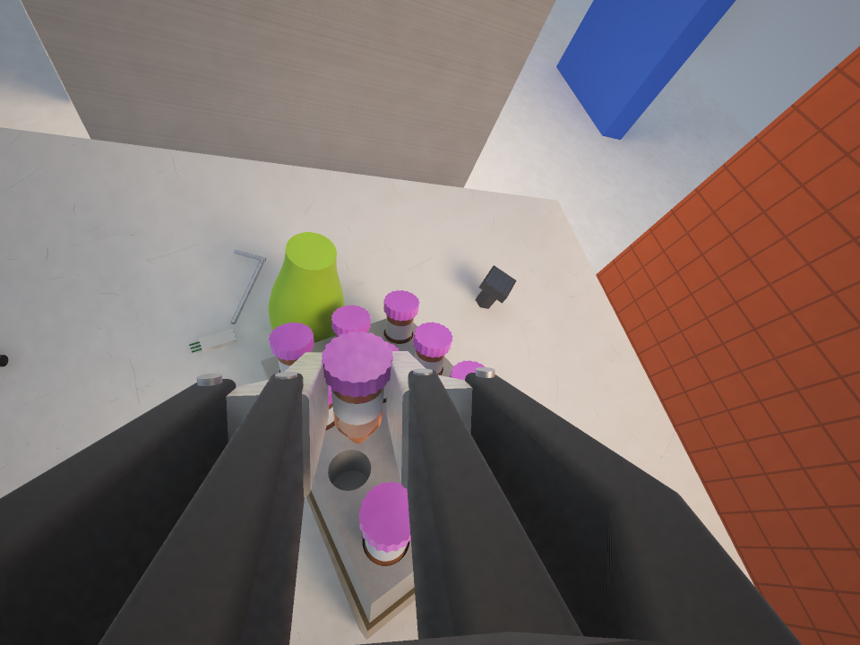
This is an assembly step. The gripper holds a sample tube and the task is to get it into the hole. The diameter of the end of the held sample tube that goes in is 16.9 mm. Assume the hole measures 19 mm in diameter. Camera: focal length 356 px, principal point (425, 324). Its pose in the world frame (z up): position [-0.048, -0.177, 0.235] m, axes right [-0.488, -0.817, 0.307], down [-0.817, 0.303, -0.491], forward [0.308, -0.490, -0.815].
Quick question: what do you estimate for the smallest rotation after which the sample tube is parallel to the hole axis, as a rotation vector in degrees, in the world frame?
[0, 0, 0]
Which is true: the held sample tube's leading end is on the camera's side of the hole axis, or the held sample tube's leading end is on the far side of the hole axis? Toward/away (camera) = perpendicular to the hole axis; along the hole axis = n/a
Camera's side
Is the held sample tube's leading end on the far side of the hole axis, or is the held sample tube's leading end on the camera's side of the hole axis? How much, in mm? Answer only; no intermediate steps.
3.0 mm to the camera's side
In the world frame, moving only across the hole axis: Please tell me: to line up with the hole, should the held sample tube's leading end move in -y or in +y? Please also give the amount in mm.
2.2 mm +y
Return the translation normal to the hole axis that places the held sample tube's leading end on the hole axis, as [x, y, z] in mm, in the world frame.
[4.1, 2.2, -1.5]
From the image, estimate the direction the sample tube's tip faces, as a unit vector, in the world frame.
[-0.34, 0.00, -0.94]
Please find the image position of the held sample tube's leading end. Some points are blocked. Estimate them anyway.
(358, 439)
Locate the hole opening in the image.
(349, 469)
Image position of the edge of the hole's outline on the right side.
(371, 467)
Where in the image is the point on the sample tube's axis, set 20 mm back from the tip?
(358, 409)
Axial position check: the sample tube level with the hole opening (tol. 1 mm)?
No
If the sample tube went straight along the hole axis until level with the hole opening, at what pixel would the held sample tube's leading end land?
(358, 475)
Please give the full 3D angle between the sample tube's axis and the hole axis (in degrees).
0
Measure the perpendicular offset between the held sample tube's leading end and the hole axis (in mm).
4.8
